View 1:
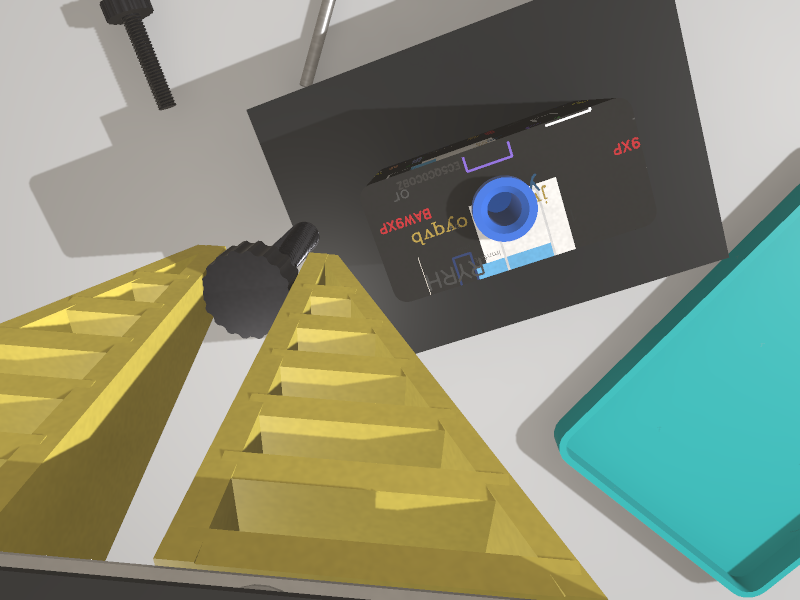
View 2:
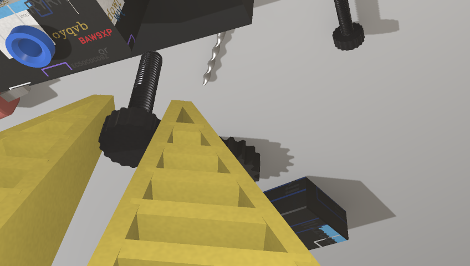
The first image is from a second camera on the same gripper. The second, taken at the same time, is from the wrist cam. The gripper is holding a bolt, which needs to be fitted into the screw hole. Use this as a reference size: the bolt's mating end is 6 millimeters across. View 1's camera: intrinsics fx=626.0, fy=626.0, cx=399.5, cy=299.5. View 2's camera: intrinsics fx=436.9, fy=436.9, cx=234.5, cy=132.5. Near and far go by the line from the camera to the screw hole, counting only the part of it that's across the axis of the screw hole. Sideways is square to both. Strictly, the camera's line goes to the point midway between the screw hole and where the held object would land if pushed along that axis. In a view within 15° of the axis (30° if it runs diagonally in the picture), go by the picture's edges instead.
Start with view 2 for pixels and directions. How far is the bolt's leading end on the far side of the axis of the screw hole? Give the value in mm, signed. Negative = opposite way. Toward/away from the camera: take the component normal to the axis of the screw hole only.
-25.8
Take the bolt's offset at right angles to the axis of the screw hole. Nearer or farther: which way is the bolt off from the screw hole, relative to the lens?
Nearer
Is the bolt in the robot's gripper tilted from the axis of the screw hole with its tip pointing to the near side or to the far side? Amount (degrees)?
6.6 deg to the far side
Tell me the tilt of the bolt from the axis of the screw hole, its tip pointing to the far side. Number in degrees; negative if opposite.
+6.6
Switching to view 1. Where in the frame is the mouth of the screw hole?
[505, 210]
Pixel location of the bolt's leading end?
[305, 235]
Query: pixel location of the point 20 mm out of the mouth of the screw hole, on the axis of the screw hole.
[517, 227]
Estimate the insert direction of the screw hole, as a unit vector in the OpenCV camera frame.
[0.05, -0.29, 0.96]
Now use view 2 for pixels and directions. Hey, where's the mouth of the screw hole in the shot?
[28, 50]
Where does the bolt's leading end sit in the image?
[152, 58]
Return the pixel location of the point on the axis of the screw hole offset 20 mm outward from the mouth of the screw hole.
[0, 98]
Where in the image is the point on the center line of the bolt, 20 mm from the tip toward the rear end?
[140, 106]
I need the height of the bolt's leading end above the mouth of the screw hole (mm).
7.3
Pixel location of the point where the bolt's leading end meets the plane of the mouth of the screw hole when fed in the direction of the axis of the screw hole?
[157, 41]
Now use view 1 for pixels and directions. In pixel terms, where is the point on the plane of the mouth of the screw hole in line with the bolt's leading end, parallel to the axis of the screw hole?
[312, 228]
